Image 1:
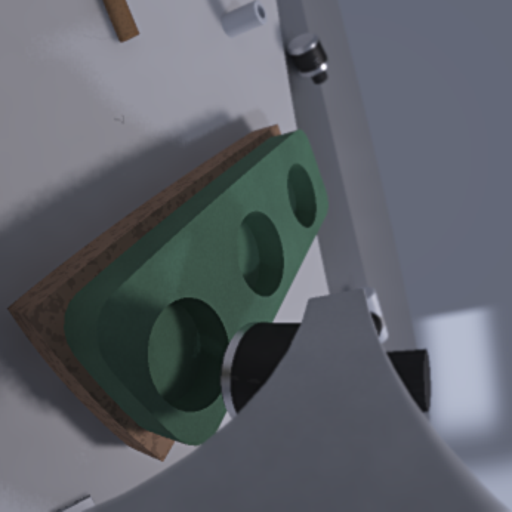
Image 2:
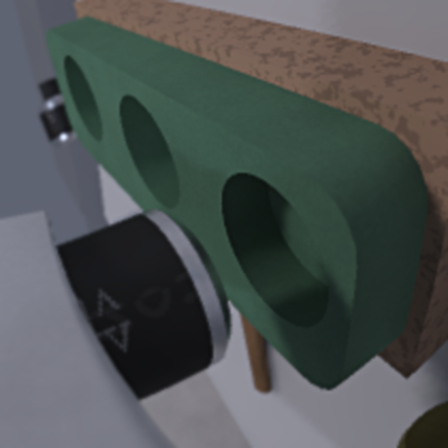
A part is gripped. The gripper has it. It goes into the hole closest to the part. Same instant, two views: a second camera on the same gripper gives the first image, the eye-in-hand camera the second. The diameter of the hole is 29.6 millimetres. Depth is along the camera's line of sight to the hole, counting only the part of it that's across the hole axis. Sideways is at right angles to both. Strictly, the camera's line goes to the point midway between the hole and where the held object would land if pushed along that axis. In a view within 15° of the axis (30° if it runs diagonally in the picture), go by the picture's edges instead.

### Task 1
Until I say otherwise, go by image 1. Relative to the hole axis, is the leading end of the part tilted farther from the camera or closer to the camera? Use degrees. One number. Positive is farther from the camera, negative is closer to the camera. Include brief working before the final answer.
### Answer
If it were straight, the part would be seen about 55° from end-on
It's seen about 57° from end-on
Its tail end leans 57 - 55 = 2° farther from the camera, so its leading end points closer to the camera
Final answer: -2
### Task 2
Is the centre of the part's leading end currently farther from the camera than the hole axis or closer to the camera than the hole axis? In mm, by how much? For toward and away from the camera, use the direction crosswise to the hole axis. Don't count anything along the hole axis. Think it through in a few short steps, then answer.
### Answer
Image 1: leading end at (249, 375), hole at (193, 355)
Image 2: leading end at (192, 281), hole at (269, 252)
Let g be the gap along the axis, d the offset away from image 1's camera, and s the offset downward in image 1
s ≈ 3.5 mm
In image 1 it looks 12.8 mm out along the axis: 0.72 g + 0.69 d - 0.02 s = 12.8
In image 2 it looks -2.1 mm across the axis (down is positive): -0.98 d + 0.2 s = -2.1
Solving: g = 15.1 mm, d = 2.9 mm
Final answer: 2.9 mm farther
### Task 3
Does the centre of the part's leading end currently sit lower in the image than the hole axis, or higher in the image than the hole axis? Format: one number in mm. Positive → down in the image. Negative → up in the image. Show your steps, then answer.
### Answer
Leading end at (249, 375), hole at (193, 355)
Gap along the axis ≈ 15.0 mm
Pushed straight in, it lands at (200, 369)
Its miss has a component of 13.5 px down in the image
Scale that way ≈ 3.83 px/mm
Offset = 13.5 / 3.83 = 3.5 mm
Final answer: 3.5
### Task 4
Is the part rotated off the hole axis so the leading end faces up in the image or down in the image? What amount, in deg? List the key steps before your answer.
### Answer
Leading end at (249, 375)
30 mm back along its center line: (380, 382)
If it were straight, that would be at (378, 378)
The difference has a component of 4.7 px down in the image
At about 4.8 px/mm, that's 4.7 / 4.8 = 1.0 mm
Its tail end leans asin(1.0 / 30) = 2° that way, so its leading end points up in the image
Final answer: 2 degrees up
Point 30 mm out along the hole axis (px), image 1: (302, 362)
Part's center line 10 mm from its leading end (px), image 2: (131, 309)
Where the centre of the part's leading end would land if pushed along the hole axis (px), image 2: (272, 235)
